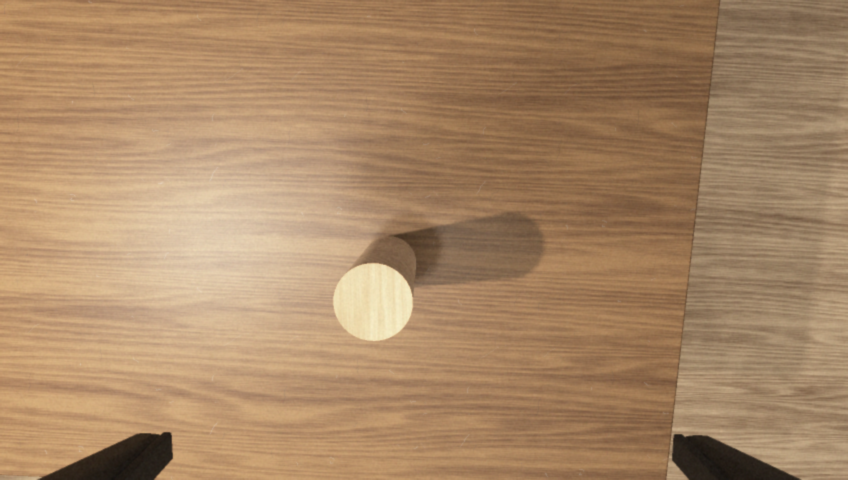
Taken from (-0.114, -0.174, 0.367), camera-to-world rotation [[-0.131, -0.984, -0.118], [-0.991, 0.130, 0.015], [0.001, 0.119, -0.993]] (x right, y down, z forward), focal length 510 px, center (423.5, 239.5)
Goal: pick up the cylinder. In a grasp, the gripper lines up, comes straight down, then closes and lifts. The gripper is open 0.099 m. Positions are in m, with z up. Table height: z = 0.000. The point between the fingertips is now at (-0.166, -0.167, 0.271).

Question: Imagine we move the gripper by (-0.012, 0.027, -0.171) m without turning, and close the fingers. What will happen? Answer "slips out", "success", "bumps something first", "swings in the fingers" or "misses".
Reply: success
